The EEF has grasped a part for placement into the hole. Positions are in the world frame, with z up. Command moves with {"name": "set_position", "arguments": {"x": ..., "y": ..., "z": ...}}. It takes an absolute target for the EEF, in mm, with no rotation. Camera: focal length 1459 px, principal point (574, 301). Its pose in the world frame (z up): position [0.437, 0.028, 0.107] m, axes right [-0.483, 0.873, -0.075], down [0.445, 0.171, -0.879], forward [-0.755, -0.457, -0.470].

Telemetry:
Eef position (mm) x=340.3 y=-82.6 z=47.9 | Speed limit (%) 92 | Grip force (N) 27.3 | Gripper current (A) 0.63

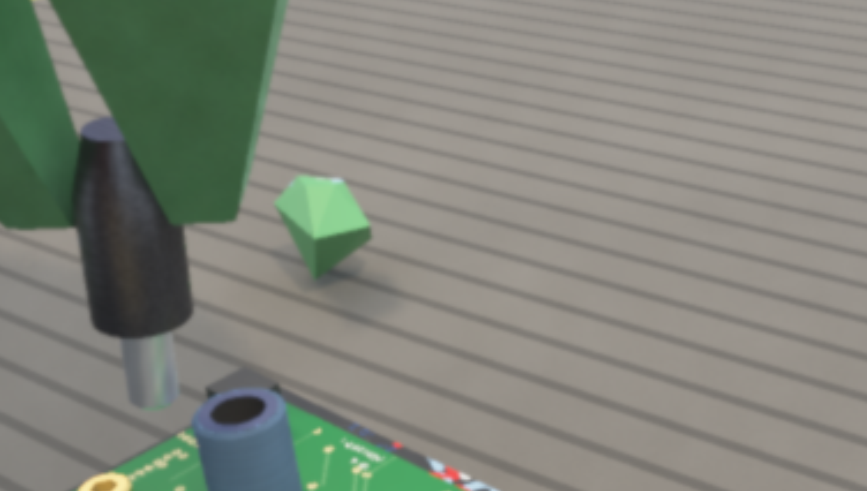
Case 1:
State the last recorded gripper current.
0.63 A
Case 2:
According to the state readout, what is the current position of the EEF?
x=340.3 y=-82.6 z=47.9
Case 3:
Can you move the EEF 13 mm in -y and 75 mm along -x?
{"name": "set_position", "arguments": {"x": 265.3, "y": -95.6, "z": 47.9}}
